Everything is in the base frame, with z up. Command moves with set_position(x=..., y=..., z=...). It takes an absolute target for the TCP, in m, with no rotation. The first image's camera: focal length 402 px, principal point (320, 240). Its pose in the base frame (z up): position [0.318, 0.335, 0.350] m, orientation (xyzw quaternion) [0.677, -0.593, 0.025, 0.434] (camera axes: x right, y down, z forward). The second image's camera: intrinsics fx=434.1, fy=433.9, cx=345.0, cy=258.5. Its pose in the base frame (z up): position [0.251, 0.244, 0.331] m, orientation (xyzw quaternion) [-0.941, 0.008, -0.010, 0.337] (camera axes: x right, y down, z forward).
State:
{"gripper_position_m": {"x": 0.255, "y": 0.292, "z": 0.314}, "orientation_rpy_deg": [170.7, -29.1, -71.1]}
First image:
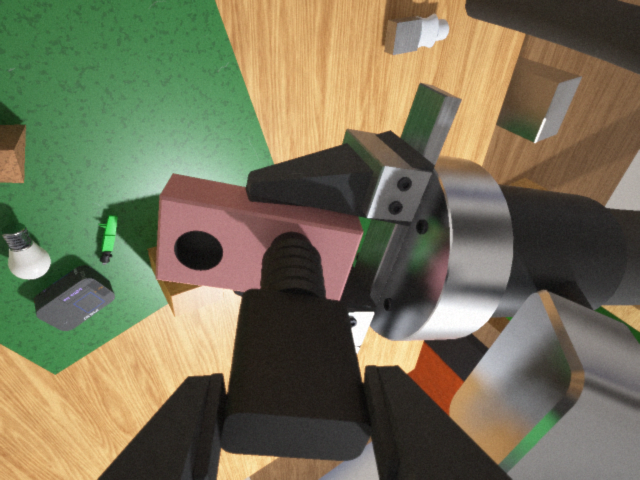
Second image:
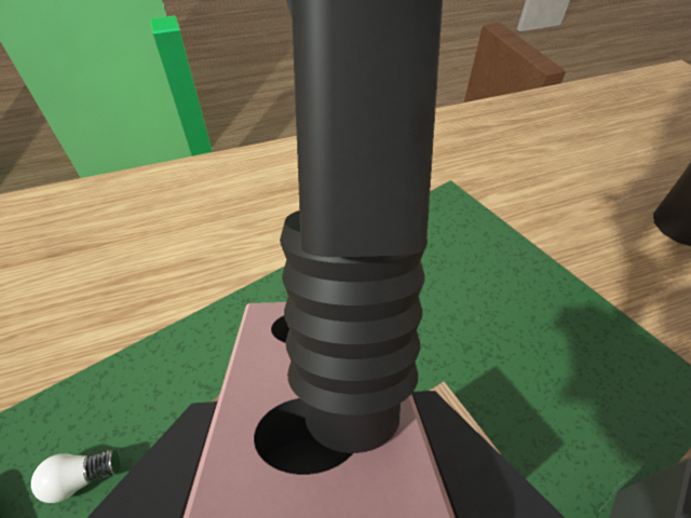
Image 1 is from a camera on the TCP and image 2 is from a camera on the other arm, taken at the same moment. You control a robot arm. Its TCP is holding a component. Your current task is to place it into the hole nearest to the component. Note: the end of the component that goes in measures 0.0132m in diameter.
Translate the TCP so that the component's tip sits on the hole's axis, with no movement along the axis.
set_position(x=0.249, y=0.290, z=0.315)
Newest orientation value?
[170.7, -29.1, -71.1]
